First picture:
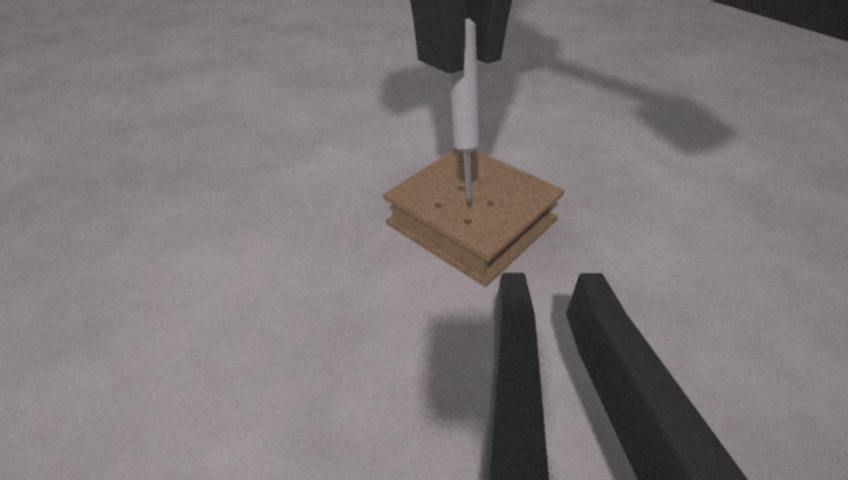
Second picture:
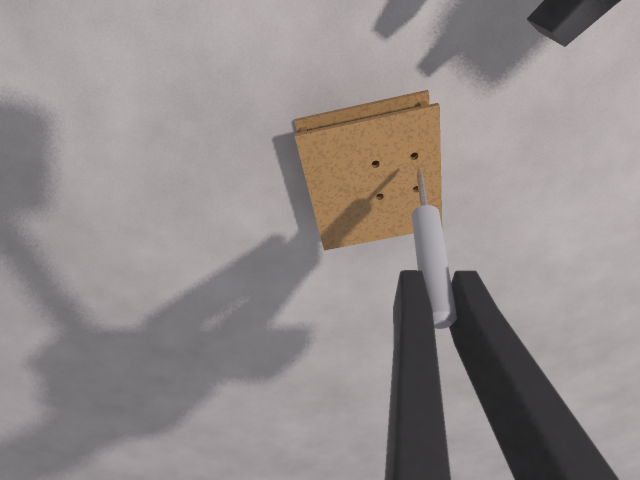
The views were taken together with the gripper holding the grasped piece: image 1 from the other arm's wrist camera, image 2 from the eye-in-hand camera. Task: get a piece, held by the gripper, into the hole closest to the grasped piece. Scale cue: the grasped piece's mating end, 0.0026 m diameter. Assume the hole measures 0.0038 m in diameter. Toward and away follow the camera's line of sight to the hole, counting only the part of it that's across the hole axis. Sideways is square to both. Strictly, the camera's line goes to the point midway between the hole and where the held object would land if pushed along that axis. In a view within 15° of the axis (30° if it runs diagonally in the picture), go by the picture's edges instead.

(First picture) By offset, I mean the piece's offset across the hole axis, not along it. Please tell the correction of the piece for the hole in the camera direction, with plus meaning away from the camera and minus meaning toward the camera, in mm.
-0.7 mm
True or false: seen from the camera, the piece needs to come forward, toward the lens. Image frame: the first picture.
True
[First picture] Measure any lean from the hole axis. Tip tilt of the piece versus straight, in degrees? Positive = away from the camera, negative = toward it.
-15.0°
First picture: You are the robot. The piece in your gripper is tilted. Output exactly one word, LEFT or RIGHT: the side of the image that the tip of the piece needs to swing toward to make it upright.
LEFT
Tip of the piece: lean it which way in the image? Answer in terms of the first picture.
Left
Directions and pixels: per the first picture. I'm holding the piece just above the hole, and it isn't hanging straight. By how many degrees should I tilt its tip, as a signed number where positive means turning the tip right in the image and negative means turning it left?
-5.9°
